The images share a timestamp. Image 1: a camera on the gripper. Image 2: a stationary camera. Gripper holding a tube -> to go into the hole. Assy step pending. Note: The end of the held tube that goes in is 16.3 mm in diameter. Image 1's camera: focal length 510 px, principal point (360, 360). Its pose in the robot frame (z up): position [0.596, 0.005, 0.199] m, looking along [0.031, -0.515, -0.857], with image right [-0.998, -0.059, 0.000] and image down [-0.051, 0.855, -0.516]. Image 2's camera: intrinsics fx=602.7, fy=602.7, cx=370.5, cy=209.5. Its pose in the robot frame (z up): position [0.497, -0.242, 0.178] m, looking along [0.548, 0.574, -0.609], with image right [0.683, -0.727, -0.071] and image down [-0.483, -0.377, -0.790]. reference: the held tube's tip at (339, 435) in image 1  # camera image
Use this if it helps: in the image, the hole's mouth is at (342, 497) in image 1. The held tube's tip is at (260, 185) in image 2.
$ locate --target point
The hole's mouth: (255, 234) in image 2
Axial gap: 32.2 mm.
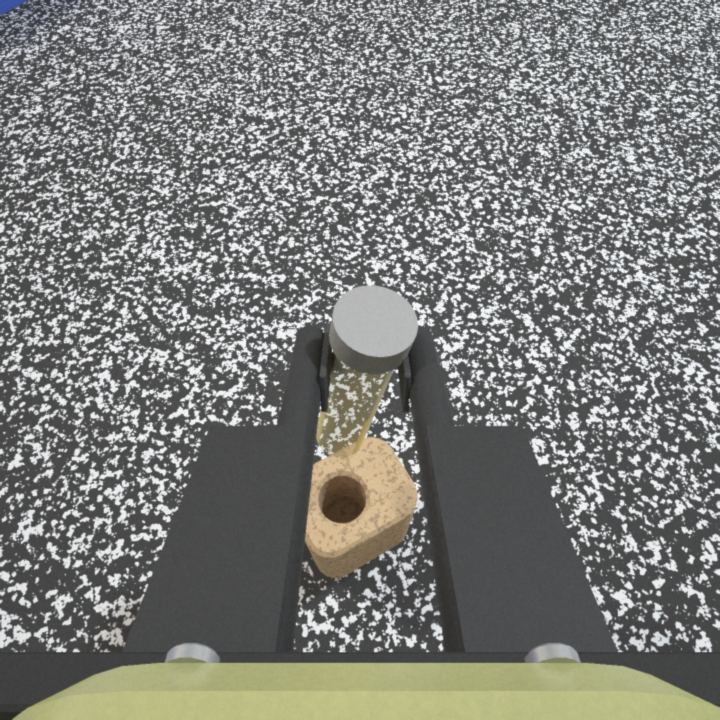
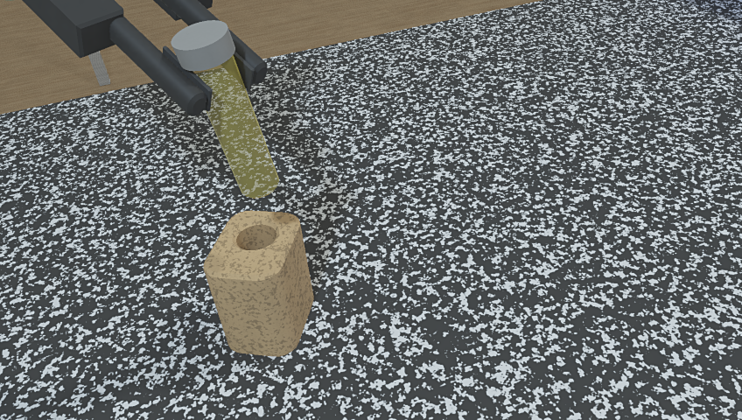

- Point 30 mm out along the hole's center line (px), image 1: (339, 472)
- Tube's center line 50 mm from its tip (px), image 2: (219, 83)
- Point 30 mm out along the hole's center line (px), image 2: (242, 181)
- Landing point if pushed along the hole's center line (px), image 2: (273, 244)
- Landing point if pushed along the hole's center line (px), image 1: (342, 467)

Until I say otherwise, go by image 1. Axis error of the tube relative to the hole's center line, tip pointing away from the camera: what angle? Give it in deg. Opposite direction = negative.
+1

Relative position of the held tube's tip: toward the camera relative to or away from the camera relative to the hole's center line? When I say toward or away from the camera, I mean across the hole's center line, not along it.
Away

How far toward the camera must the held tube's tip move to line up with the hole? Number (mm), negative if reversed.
+12

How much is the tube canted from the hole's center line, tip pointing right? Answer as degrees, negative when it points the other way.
-9

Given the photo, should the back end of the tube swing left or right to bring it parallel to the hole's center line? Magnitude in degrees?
Left, 9°

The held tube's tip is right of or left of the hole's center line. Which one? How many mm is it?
Right, 1 mm

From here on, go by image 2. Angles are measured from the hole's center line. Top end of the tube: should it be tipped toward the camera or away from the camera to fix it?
away

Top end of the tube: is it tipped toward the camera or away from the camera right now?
toward

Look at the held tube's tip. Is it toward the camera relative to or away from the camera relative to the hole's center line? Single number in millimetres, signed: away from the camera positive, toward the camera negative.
-10
